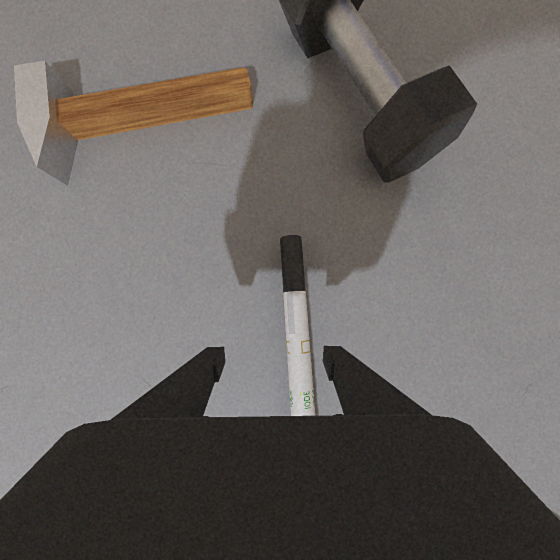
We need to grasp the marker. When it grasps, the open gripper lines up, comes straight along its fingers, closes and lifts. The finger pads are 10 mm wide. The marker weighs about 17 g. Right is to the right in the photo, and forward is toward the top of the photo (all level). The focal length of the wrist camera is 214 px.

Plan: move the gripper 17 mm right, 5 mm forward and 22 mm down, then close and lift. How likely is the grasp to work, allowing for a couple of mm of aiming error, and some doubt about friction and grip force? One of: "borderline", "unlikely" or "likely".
unlikely

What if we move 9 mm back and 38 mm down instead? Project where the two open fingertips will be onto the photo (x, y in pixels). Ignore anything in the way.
[237, 356] and [311, 355]

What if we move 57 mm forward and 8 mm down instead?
[231, 256] and [317, 256]

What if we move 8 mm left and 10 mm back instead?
[209, 373] and [308, 371]

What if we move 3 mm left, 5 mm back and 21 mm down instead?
[228, 356] and [311, 355]
